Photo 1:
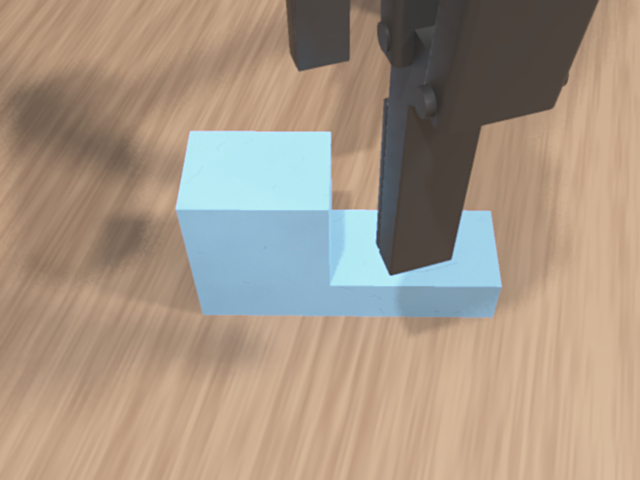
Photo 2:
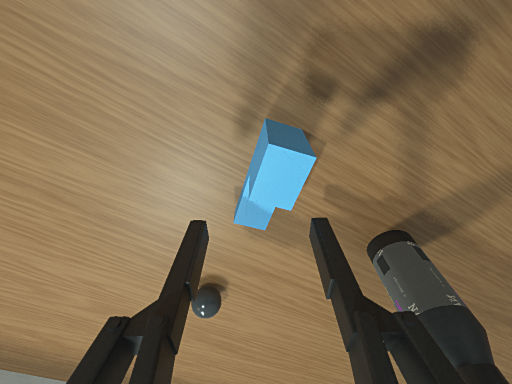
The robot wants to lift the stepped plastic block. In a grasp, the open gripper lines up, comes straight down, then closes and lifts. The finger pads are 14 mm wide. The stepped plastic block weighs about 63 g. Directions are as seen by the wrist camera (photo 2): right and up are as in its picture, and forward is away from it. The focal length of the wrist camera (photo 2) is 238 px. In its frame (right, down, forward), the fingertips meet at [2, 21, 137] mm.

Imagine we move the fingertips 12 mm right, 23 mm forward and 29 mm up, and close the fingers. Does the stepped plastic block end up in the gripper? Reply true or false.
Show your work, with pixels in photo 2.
Open fingertips: [232, 181] and [319, 179]
Their height above the table: 27 mm
Way in: clear.
The fingers overlap it by 21 mm from their tips.
Width at the pads: 31 mm
Once gripped, the pads press on it about 10° from head-on.
Weight: about 63 g
Center of mass: [270, 174], 1 mm horizontally from the middle of where it's gripped
The pads can hold that.
Answer: true
